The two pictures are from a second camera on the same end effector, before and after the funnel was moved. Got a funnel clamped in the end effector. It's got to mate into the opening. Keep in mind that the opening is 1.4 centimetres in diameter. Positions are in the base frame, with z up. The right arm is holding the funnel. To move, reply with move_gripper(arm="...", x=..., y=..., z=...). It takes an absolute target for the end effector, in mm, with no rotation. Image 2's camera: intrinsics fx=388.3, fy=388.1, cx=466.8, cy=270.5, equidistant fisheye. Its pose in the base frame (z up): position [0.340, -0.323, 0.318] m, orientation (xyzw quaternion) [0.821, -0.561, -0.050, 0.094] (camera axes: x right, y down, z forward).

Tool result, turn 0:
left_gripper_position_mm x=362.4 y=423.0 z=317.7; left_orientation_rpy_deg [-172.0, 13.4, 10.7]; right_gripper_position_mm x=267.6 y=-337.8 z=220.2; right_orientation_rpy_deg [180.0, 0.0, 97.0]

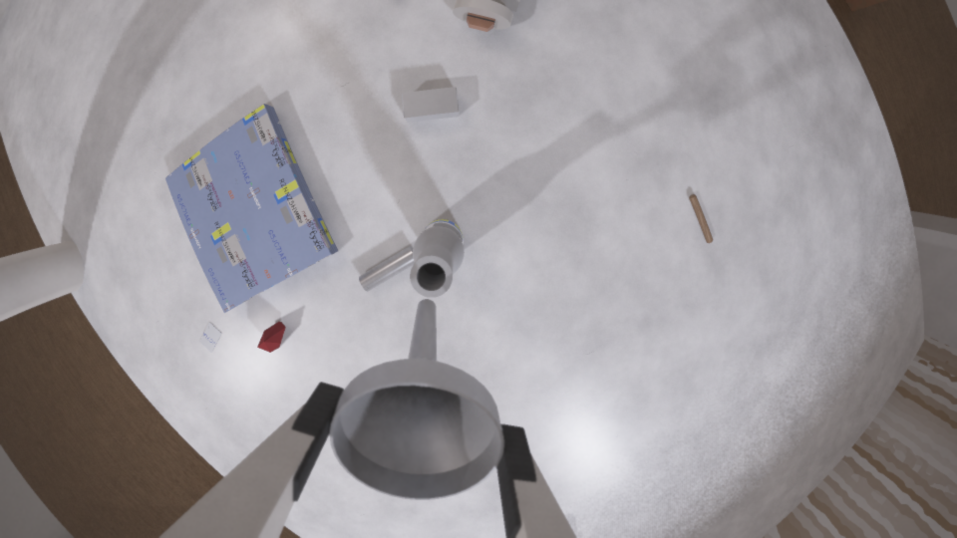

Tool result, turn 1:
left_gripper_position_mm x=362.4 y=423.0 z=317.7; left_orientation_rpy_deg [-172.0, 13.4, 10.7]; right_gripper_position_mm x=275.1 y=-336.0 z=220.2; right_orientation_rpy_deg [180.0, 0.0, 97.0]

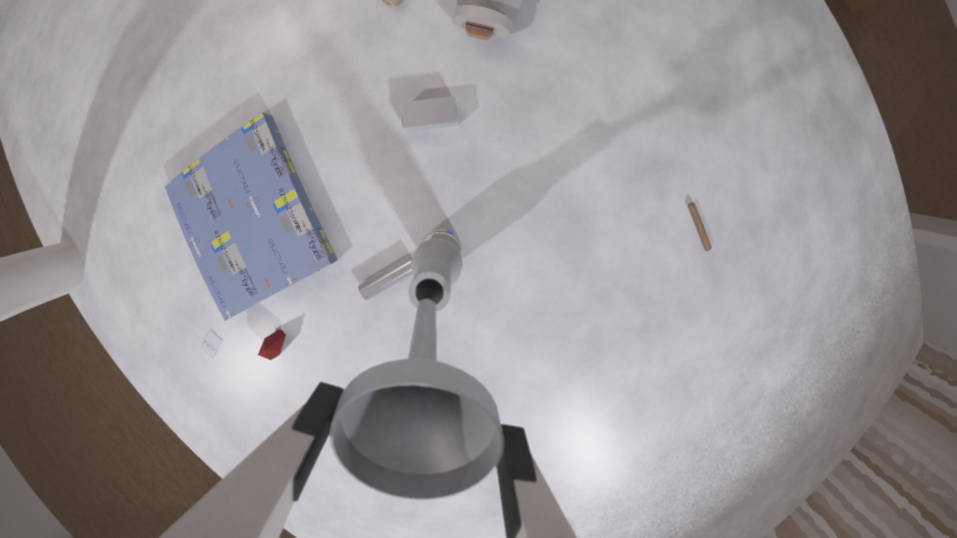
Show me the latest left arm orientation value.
[-172.0, 13.4, 10.7]
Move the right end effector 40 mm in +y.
move_gripper(arm="right", x=275.1, y=-296.0, z=220.2)
